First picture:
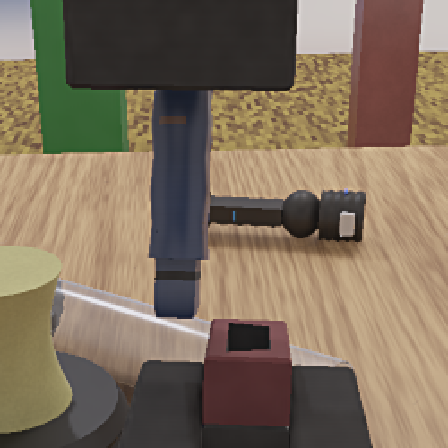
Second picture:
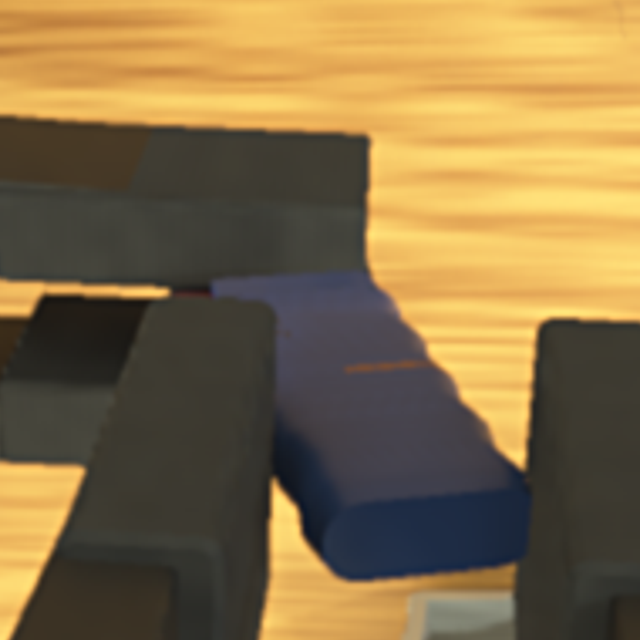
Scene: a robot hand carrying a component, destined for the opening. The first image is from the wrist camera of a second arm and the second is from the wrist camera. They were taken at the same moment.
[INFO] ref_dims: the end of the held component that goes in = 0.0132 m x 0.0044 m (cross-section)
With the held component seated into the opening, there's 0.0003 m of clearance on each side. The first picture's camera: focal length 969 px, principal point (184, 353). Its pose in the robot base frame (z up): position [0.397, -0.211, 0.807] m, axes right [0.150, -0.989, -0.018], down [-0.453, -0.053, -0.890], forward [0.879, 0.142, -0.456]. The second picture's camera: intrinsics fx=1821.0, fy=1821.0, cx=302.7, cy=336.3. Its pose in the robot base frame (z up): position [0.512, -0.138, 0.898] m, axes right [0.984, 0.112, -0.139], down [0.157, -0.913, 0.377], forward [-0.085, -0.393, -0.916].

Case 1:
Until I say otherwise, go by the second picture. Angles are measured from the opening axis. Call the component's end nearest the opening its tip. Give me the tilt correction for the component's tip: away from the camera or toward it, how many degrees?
Away from the camera, 2°
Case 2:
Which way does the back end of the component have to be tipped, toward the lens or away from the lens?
Toward the lens
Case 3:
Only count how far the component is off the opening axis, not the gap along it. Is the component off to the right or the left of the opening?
It's off to the right.
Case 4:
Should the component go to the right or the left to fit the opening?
It should go to the left.
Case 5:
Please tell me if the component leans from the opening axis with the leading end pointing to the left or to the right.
left
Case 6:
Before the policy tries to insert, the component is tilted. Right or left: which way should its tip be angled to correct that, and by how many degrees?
Right, 10 degrees
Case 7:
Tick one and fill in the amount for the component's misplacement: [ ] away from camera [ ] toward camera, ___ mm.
Toward camera, 8 mm
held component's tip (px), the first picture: (177, 316)
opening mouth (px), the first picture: (248, 336)
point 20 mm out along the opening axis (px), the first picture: (254, 160)
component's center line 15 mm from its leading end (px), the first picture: (181, 184)
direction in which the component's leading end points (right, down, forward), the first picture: [-0.03, 1.00, 0.09]
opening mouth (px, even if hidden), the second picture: (277, 376)
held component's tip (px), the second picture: (285, 296)
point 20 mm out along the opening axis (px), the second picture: (292, 489)
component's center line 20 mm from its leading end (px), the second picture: (350, 401)
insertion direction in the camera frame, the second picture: [-0.07, -0.40, 0.91]
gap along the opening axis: 2 mm
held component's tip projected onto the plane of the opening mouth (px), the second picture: (284, 287)
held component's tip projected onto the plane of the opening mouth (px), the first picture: (177, 334)
